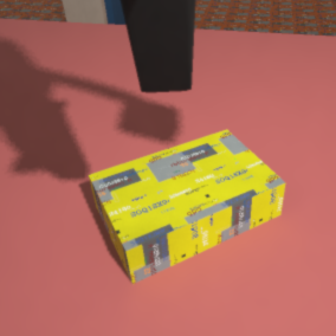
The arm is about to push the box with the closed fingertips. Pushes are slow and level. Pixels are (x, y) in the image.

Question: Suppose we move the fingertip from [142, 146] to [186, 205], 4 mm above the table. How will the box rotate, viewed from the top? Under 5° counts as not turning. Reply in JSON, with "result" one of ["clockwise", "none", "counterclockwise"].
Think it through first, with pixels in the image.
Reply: In the image, it goes mostly down.
The center of mass is at [186, 195]. Projected to the push's height, it's at [187, 206].
The push's line passes through the center of mass.
Pushing down, through the center of mass, slides it with almost no turn.
Answer: {"result": "none"}
